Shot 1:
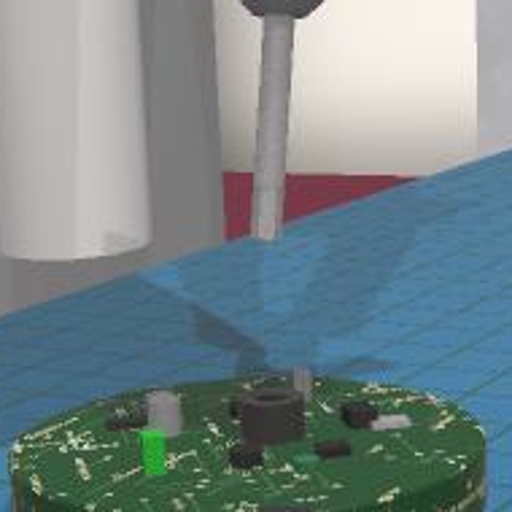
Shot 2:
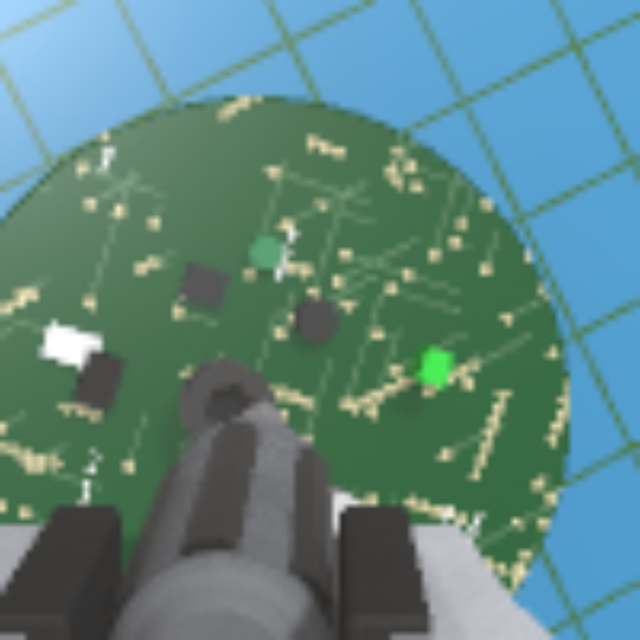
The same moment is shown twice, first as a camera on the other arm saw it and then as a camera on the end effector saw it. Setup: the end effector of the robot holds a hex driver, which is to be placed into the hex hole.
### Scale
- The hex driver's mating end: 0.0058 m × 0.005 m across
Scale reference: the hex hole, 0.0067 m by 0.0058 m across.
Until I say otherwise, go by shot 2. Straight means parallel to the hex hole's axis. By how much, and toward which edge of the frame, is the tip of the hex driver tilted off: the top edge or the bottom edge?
3.5° toward the top edge
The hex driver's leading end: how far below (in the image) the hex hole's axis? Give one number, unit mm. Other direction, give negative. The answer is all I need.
-1.3
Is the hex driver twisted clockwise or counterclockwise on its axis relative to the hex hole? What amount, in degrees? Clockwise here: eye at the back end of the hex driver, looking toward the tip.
Hard to tell from this view: somewhere between 14.0 deg counterclockwise and 50.0 deg counterclockwise. A closer look or another angle would help.
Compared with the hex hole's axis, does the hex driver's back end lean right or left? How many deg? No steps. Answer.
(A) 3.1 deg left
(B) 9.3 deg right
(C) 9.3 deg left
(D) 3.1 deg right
C
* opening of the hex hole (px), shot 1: (271, 396)
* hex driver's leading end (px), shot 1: (265, 240)
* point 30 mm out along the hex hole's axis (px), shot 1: (264, 243)
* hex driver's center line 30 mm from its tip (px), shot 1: (275, 78)
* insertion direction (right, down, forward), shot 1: [0.07, 0.96, 0.28]
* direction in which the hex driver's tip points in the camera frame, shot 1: [-0.05, 0.99, 0.16]
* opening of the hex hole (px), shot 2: (229, 409)
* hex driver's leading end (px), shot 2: (263, 423)
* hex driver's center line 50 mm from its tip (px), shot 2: (248, 509)
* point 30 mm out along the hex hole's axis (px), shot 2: (258, 433)
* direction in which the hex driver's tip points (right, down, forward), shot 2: [0.00, -0.16, 0.99]
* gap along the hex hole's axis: 30.9 mm
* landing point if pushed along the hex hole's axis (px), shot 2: (233, 400)
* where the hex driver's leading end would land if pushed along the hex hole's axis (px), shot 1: (272, 398)
